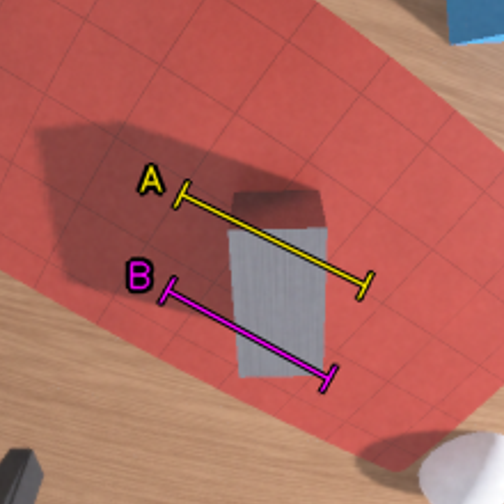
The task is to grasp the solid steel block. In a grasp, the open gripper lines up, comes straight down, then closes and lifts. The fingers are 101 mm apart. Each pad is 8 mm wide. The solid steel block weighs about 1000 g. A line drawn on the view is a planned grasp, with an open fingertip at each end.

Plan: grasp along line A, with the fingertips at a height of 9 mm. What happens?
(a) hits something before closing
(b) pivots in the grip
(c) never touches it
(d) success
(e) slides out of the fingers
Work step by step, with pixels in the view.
Open fingertips: (181, 194) and (365, 285)
Way in: clear.
The fingers overlap it by 32 mm from their tips.
Width at the pads: 53 mm
Once gripped, the pads press on it about 30° from head-on.
Weight: about 1000 g
Center of mass: (278, 284), 17 mm horizontally from the middle of where it's gripped
That's more twist than the pads can resist.
Answer: b
